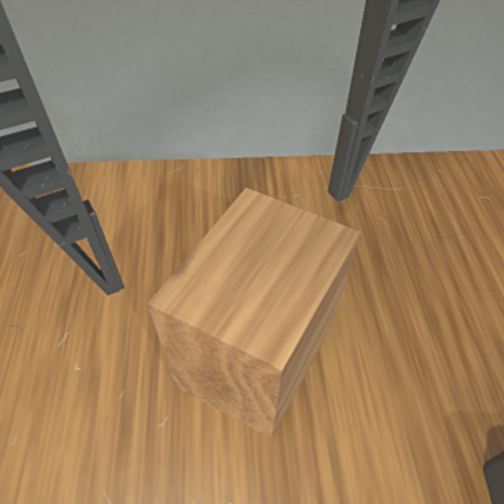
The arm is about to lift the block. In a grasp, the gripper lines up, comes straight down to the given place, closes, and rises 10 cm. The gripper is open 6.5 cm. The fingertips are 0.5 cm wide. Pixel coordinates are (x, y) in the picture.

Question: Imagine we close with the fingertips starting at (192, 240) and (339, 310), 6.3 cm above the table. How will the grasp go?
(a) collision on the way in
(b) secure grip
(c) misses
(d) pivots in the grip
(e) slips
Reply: b
